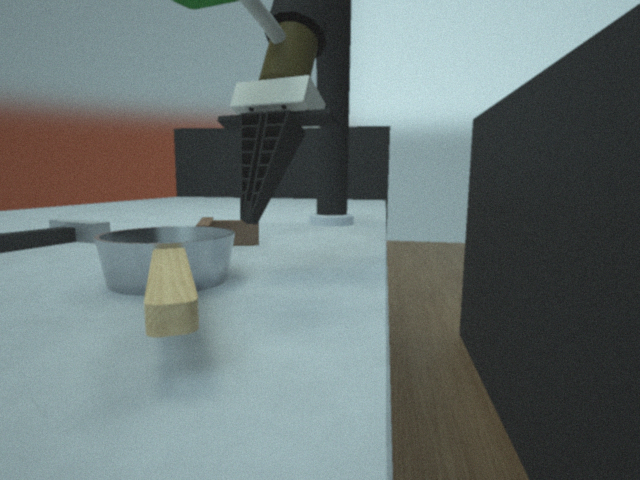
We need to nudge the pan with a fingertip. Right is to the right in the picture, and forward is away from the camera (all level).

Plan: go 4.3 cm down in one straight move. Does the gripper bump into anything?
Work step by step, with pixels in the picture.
Path of the gripper's tip: [248, 221] to [249, 270]
Height above the table: 5.2 cm to 1.0 cm
Nothing is in the way.
Answer: No.
